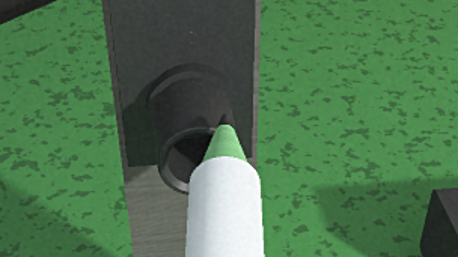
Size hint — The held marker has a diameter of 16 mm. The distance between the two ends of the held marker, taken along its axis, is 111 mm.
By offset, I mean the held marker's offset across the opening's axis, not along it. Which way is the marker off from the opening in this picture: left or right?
right
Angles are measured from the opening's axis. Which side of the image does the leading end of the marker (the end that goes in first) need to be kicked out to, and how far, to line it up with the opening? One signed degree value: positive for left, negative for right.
6°
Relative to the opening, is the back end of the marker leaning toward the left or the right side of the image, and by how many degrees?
Toward the left side, 6 degrees
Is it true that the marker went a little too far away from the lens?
No
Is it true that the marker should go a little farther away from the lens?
Yes
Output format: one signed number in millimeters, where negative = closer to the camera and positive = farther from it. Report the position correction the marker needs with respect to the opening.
13.9
